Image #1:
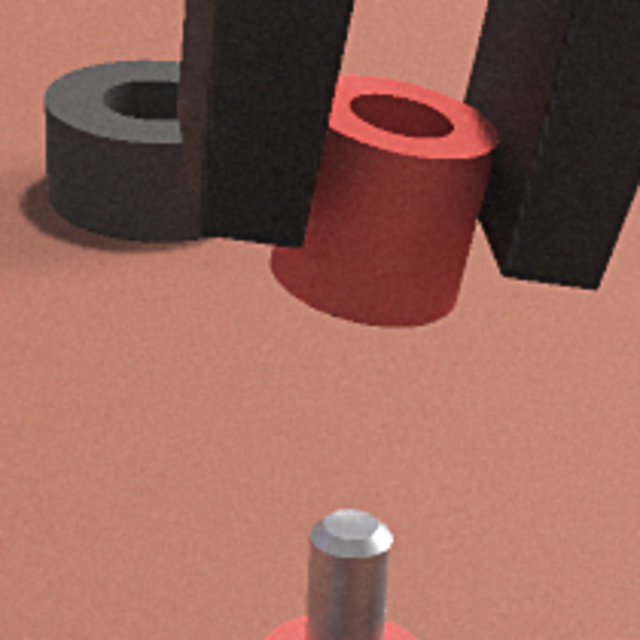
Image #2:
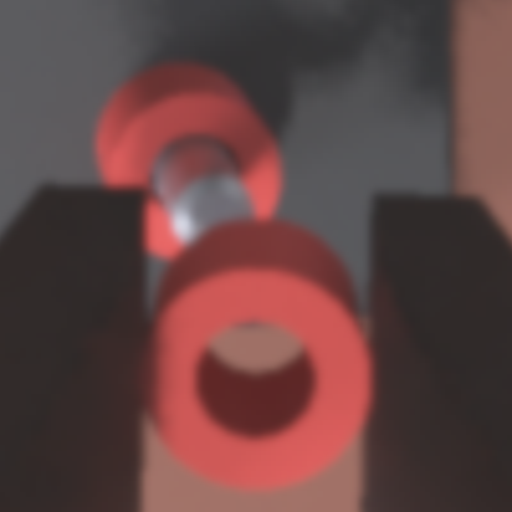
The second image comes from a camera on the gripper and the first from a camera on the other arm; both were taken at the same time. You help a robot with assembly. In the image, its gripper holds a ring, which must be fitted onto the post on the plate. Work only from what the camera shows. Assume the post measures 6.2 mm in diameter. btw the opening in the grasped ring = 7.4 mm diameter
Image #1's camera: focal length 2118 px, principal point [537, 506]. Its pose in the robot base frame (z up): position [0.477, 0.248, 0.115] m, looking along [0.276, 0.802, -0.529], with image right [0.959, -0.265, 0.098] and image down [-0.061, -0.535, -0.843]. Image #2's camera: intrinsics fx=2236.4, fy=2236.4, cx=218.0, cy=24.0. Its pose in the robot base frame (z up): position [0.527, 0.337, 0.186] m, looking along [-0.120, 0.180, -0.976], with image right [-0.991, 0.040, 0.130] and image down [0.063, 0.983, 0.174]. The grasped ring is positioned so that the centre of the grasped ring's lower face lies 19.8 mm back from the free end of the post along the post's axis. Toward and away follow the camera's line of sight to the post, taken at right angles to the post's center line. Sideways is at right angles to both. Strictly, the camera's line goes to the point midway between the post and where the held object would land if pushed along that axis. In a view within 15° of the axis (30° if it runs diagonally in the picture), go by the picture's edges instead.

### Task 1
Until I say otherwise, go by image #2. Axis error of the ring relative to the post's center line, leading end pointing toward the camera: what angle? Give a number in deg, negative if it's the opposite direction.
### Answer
-4
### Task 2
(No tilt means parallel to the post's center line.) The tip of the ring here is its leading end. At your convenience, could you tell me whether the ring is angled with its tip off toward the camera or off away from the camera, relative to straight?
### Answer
Away
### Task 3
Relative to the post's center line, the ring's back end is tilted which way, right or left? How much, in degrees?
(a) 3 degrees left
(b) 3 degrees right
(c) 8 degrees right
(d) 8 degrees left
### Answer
d
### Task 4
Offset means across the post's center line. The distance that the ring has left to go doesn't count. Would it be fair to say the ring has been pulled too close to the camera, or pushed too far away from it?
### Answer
pushed
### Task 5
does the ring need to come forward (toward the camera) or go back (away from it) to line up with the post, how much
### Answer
forward, 1.1 mm
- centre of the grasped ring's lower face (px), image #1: [362, 283]
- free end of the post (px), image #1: [351, 524]
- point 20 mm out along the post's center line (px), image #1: [366, 288]
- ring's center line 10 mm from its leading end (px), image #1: [392, 155]
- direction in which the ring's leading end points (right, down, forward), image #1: [-0.25, 0.83, 0.49]
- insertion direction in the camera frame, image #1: [-0.10, 0.84, 0.53]
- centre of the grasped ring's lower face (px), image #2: [256, 316]
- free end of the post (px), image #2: [216, 220]
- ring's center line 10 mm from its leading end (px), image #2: [255, 364]
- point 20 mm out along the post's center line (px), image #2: [256, 299]
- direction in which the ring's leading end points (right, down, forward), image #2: [0.02, -0.17, 0.99]
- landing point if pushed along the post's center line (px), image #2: [217, 235]
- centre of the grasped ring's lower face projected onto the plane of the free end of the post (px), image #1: [348, 516]
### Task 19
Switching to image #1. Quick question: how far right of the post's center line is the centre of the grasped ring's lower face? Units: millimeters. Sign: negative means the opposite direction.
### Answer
-0.3
